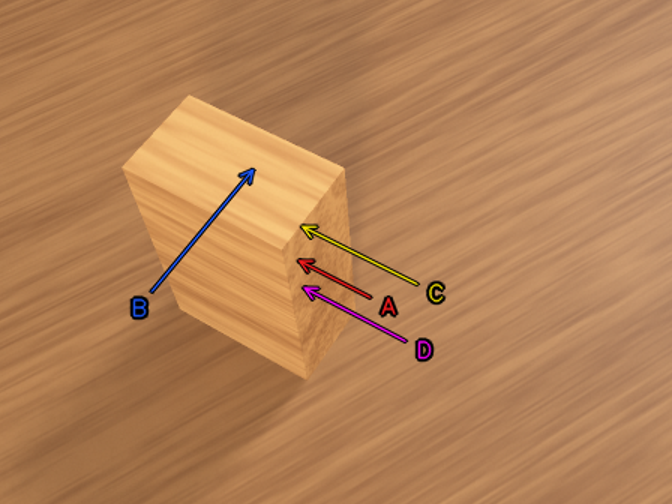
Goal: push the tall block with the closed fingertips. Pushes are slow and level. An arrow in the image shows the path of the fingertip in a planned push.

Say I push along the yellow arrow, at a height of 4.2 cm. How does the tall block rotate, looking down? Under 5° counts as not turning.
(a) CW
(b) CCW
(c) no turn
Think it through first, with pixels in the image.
The push goes from (417, 284) to (303, 226).
In the image, it goes mostly left.
The center of mass is at (252, 247).
The push's line passes above the center of mass.
Pushing left, above the center of mass, turns it counterclockwise.
Answer: b
